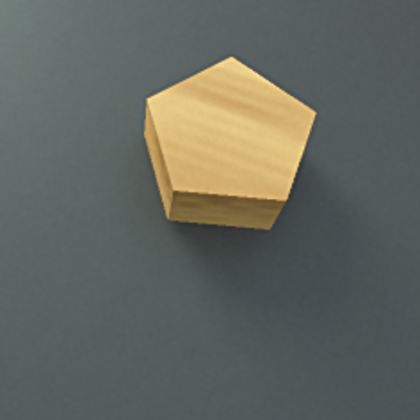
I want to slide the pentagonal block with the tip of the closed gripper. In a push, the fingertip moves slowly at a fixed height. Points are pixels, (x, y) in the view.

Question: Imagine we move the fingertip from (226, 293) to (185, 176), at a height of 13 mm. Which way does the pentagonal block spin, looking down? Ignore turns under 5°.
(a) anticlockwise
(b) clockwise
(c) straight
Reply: b
